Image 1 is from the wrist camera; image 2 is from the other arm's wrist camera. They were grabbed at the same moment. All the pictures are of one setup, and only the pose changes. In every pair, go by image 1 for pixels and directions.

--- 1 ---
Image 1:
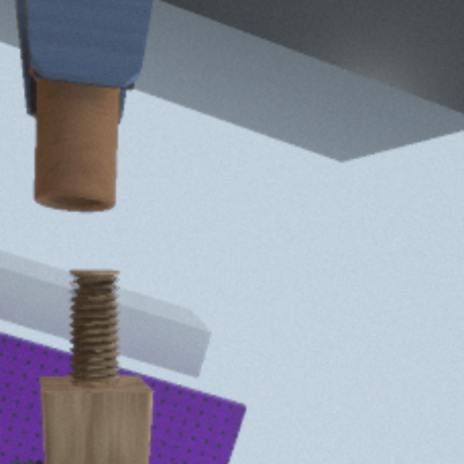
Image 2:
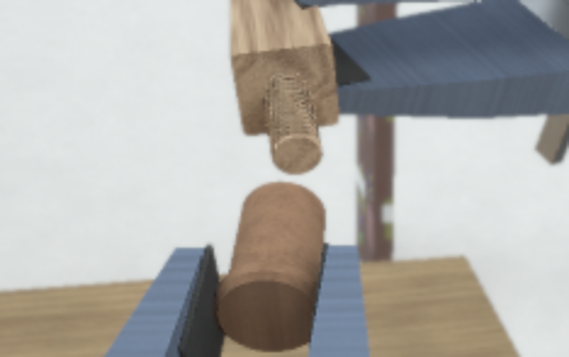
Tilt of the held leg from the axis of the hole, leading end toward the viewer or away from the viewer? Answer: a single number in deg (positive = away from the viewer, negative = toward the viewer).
-10
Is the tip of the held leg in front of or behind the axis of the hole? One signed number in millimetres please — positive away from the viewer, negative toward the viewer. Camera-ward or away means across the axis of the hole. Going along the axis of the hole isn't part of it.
-1.4
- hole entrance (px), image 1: [74, 204]
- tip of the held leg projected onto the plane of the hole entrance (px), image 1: [96, 204]

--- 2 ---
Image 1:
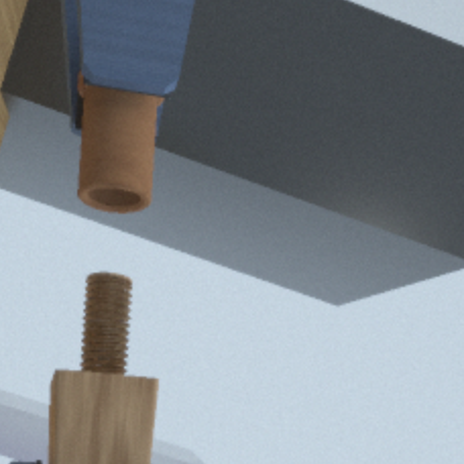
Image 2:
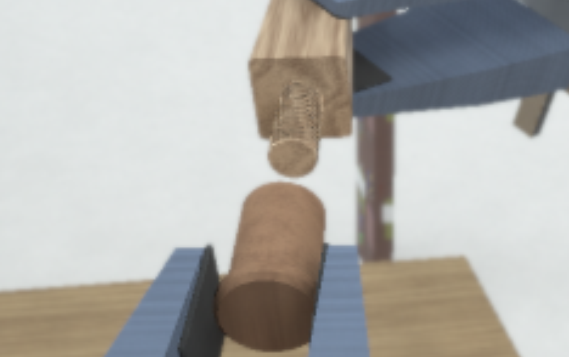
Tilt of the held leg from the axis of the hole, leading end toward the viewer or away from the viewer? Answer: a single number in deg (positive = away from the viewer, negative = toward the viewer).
0
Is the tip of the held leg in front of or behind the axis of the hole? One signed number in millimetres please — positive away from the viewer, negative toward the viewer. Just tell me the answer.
0.0
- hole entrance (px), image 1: [114, 200]
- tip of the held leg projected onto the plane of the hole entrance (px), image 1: [114, 200]

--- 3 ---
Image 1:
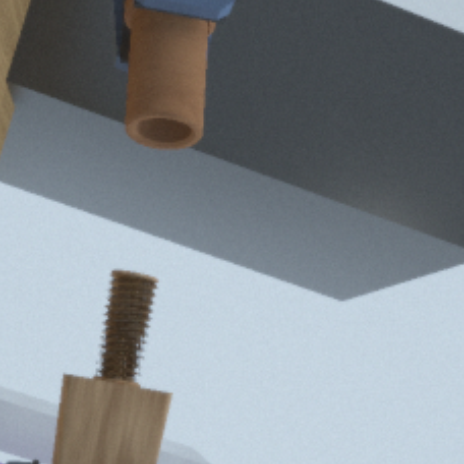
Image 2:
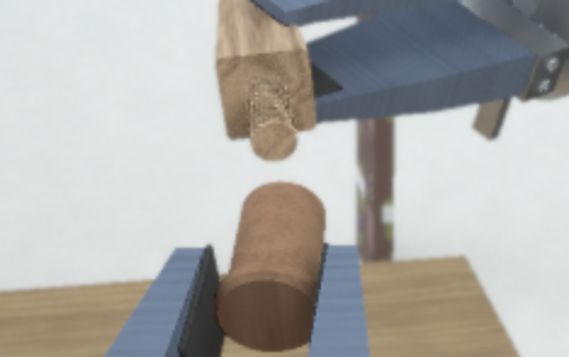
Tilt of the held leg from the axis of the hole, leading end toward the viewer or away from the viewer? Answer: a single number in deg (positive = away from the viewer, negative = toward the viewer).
-10
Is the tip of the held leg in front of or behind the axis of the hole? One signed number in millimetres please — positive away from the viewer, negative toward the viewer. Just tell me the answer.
4.5
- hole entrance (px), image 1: [163, 133]
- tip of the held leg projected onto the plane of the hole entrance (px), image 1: [143, 141]

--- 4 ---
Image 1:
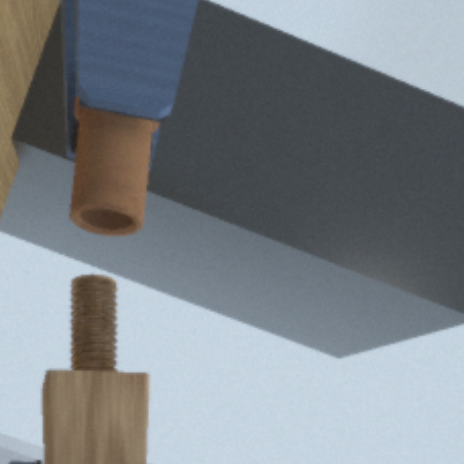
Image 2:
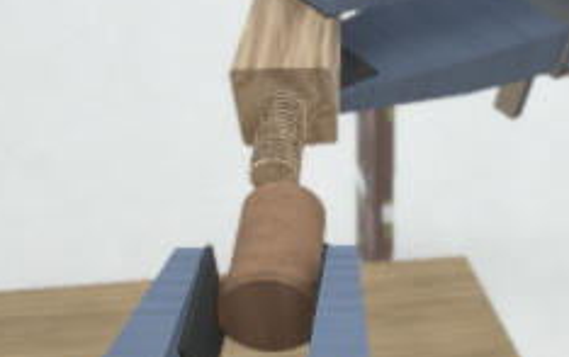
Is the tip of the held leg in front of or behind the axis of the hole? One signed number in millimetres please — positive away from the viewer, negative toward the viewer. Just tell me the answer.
3.2
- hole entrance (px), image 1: [106, 222]
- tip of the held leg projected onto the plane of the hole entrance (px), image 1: [99, 227]

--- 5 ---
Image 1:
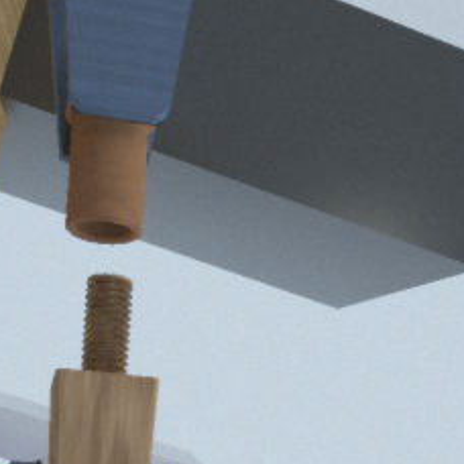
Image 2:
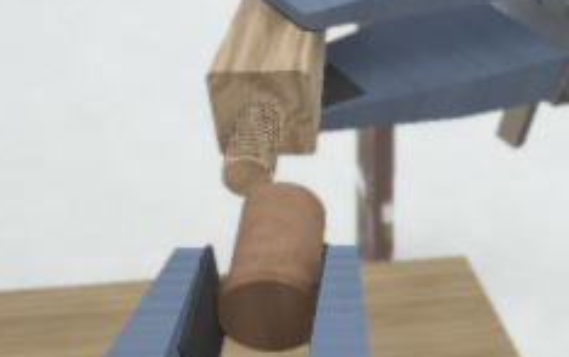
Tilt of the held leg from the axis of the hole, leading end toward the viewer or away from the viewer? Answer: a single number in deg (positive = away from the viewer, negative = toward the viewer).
2
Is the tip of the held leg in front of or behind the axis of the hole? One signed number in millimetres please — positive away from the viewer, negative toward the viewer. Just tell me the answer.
7.7
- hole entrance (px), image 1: [103, 232]
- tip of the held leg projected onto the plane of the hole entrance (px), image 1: [112, 245]
